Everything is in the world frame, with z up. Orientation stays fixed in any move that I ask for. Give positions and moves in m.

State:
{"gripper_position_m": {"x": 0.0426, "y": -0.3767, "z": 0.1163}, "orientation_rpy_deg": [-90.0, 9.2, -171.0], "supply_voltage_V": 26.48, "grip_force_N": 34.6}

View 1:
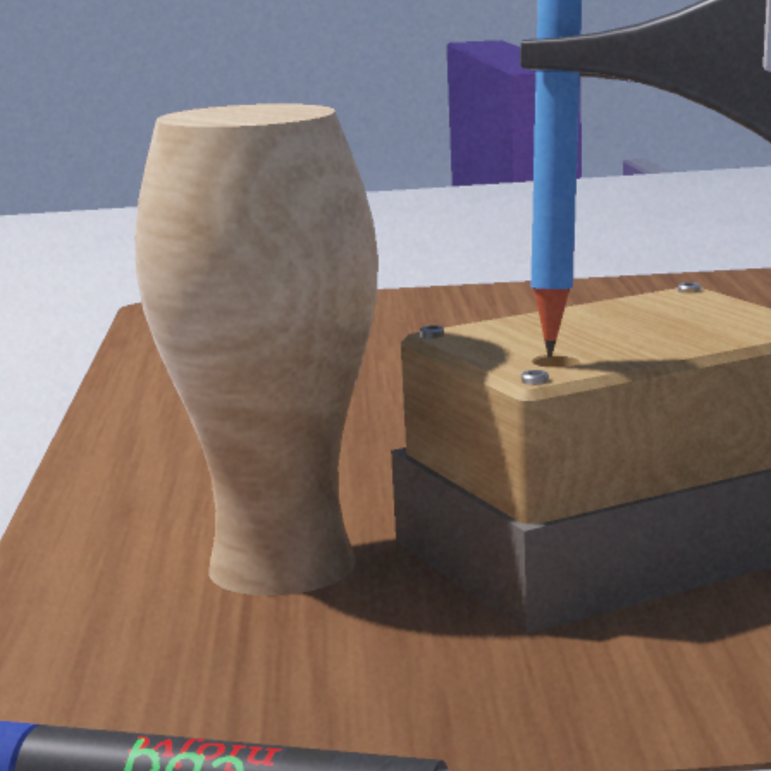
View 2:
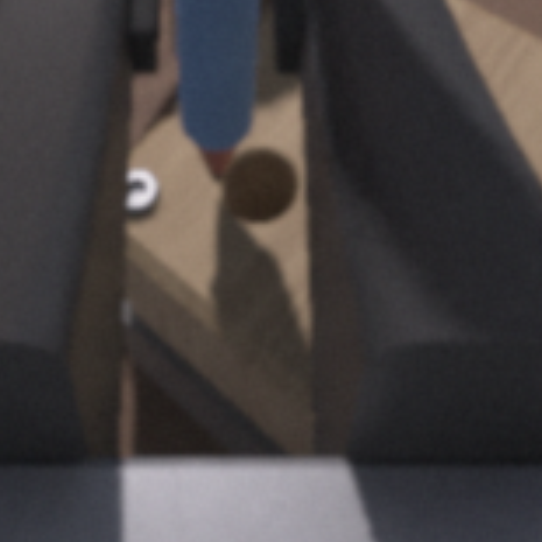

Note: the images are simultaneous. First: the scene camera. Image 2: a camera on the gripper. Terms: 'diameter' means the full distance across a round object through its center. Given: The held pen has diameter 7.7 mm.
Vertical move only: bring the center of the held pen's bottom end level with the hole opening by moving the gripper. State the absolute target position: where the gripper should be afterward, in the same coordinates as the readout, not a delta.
{"x": 0.0426, "y": -0.3767, "z": 0.1144}
